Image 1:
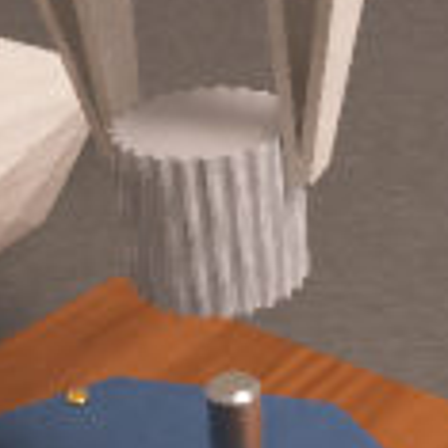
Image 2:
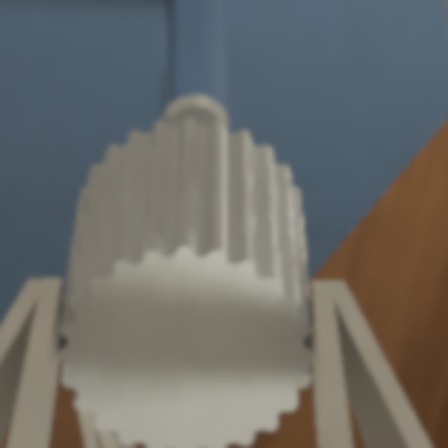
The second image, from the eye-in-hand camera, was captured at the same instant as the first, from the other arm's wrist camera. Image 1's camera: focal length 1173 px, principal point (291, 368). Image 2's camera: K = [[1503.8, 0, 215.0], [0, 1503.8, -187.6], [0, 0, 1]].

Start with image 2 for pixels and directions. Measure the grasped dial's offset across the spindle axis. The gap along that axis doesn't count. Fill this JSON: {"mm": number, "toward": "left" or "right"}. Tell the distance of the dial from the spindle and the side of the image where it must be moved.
{"mm": 1, "toward": "right"}
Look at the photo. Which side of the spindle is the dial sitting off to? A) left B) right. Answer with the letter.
A
